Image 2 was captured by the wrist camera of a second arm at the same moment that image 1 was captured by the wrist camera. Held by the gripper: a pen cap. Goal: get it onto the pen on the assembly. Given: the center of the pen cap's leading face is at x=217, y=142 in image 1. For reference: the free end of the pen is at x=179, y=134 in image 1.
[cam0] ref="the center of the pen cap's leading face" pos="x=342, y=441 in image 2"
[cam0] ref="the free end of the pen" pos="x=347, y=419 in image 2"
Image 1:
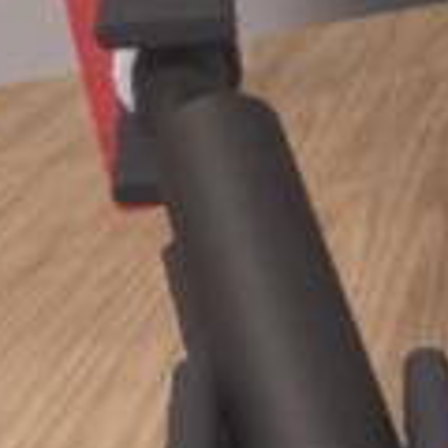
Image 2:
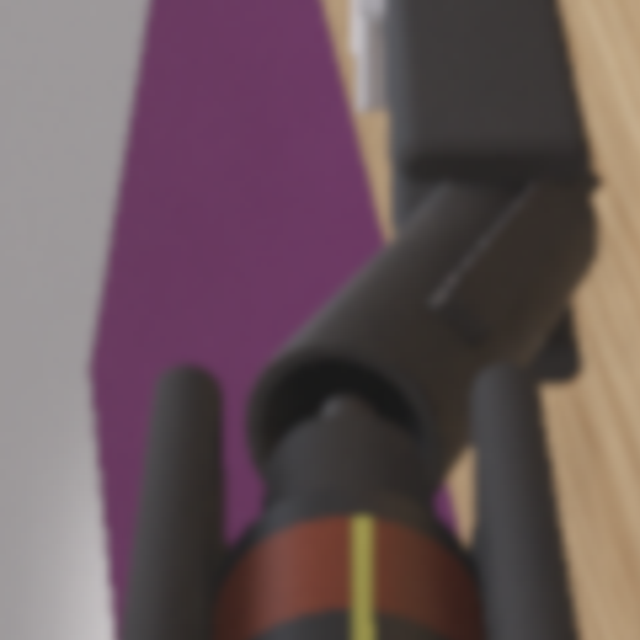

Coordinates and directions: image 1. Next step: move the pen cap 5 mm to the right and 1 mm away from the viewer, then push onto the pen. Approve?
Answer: Not yet. That move goes the wrong way. Tilt the pen cap's tail end 10.3° to the left and 19.1° toward the viewer, pivoting on its leading end. Move the pen cap 5 mm to the left and 1 mm away from the viewer. Then push it straight on.
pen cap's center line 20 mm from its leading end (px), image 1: x=255, y=262
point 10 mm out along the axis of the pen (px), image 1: x=179, y=169
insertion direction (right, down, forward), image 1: [-0.01, -0.39, 0.92]
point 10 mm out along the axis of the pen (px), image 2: x=347, y=346
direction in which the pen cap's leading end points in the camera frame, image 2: [-0.36, 0.21, -0.91]
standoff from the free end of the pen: 4 mm
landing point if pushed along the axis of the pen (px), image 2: x=342, y=472
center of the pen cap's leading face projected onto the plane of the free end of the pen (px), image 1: x=216, y=128
